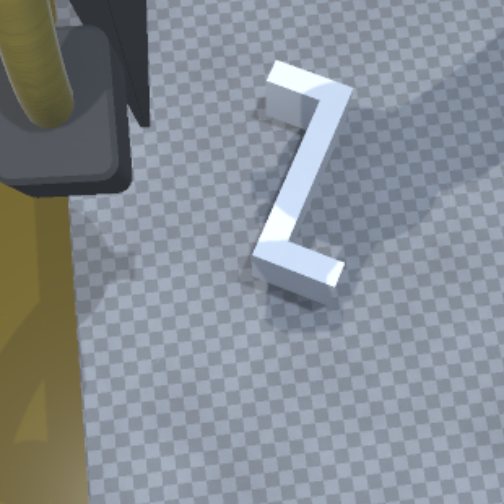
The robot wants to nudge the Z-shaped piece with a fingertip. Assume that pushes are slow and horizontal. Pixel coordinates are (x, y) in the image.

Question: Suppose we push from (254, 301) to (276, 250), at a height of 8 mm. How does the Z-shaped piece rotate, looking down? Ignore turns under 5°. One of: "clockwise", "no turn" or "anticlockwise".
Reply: no turn
